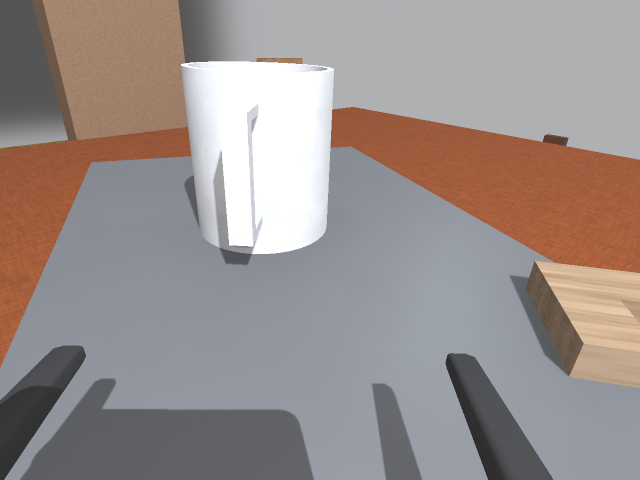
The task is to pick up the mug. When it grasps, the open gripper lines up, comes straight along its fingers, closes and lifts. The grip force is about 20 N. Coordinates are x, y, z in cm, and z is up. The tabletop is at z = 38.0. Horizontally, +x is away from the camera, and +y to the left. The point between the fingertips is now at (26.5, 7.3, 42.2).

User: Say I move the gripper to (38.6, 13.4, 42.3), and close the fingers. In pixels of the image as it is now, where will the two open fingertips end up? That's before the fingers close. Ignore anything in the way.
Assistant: (90, 181) and (265, 187)

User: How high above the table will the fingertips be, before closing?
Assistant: 4.3 cm

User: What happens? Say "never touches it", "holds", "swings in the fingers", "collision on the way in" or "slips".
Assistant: holds
